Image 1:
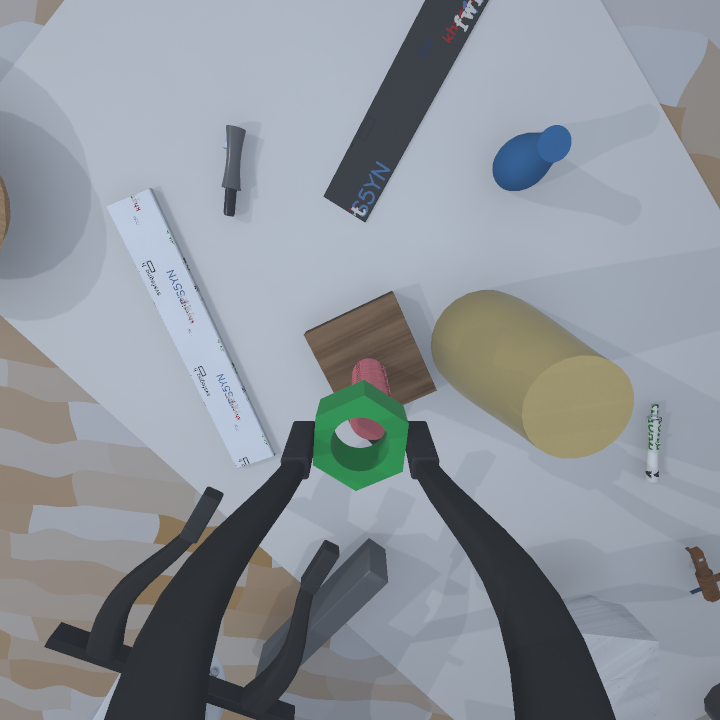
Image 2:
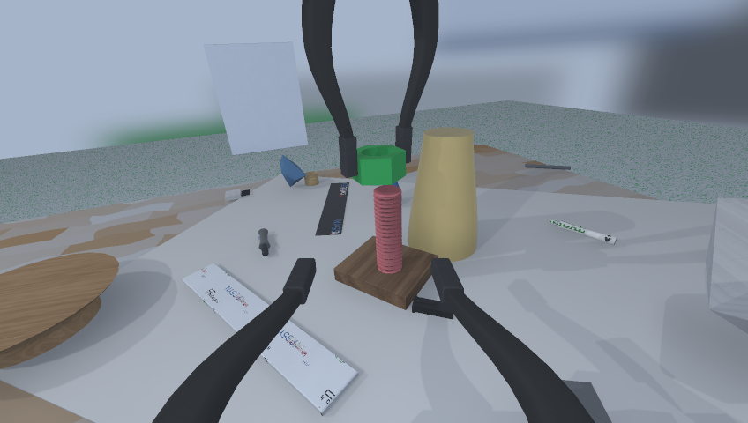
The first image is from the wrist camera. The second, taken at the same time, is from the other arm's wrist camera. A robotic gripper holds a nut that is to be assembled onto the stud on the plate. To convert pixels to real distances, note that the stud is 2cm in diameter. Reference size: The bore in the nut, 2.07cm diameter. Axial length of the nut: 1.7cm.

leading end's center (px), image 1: (360, 424)
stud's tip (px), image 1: (372, 419)
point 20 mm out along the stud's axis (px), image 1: (374, 442)
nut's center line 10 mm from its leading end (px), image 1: (360, 435)
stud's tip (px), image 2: (387, 189)
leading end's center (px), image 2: (378, 176)
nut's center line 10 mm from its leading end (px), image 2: (377, 162)
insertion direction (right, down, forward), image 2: [0.05, 0.89, 0.45]
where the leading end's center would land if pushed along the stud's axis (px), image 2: (378, 190)
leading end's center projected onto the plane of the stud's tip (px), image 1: (360, 413)
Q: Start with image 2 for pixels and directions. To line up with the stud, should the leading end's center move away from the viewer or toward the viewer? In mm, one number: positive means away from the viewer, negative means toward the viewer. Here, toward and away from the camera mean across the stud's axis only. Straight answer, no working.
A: 0.4
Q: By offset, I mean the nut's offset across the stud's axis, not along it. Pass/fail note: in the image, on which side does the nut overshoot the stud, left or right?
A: Left
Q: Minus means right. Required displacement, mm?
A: -5.9 mm
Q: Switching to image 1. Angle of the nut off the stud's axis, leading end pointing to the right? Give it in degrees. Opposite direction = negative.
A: 0
